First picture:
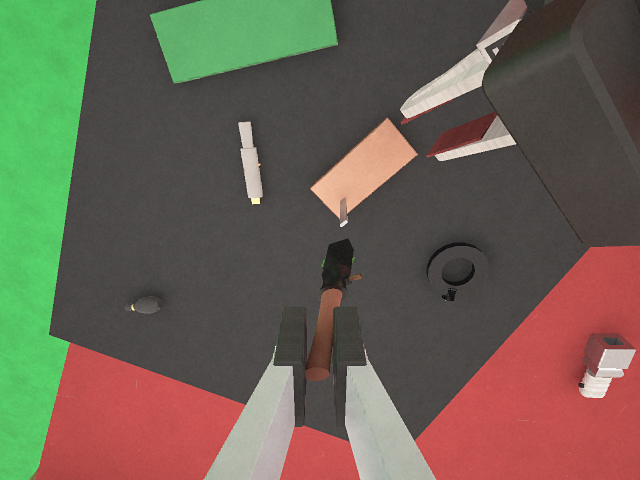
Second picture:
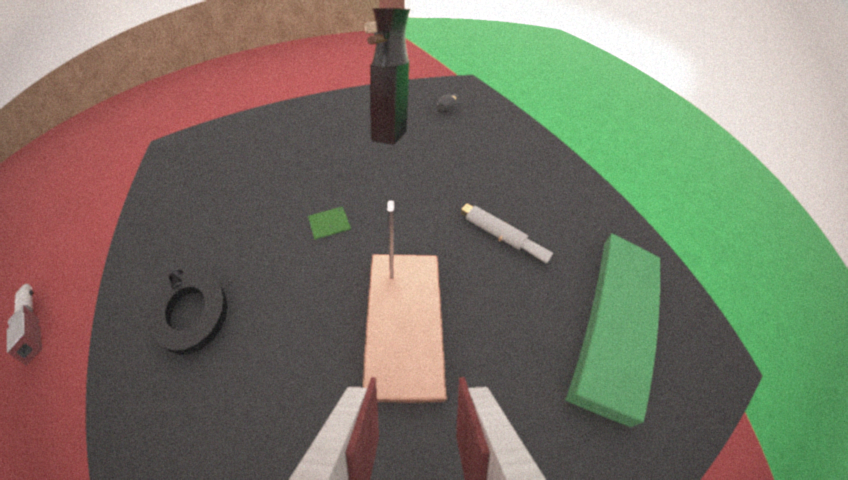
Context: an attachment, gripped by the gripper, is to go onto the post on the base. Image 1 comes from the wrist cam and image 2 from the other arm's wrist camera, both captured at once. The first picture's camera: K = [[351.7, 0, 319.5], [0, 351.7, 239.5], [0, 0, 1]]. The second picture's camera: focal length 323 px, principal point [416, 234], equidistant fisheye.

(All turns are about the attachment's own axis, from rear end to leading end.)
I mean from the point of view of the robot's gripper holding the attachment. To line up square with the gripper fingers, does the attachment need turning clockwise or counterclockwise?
clockwise
